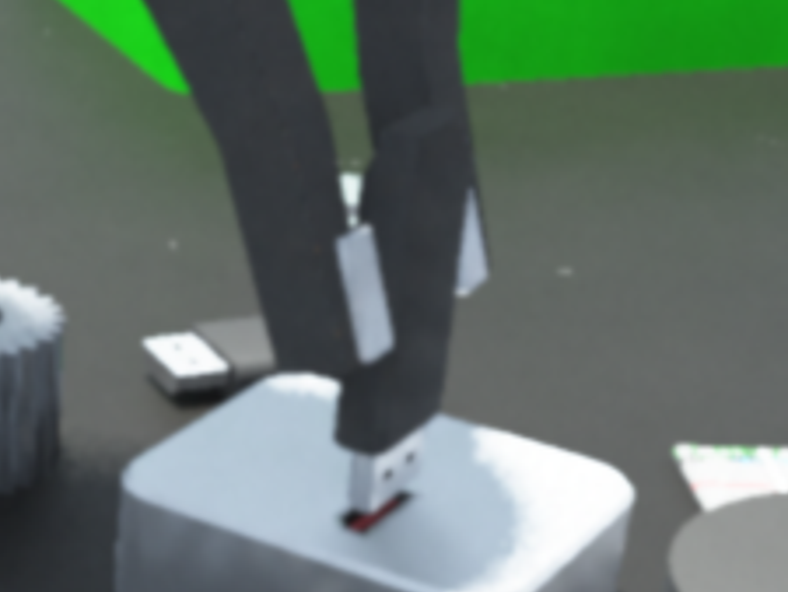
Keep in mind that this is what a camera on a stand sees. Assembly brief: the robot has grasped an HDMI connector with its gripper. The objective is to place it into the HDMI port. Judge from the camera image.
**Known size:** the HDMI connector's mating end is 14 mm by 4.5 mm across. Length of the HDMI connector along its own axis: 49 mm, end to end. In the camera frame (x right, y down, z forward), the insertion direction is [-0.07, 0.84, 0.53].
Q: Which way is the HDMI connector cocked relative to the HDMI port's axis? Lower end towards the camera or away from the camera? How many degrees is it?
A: Away, 1 degree

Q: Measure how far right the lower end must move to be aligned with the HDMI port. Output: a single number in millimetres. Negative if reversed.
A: -0.5

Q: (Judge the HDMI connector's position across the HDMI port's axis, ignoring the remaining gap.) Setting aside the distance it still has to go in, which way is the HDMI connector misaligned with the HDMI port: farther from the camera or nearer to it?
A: Farther

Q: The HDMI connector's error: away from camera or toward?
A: Away from the camera.
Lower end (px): (379, 490)
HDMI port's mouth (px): (373, 509)
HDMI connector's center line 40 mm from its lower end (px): (414, 193)
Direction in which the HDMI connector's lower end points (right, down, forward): [-0.06, 0.84, 0.55]
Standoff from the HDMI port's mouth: 2.0 mm
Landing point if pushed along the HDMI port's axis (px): (378, 504)
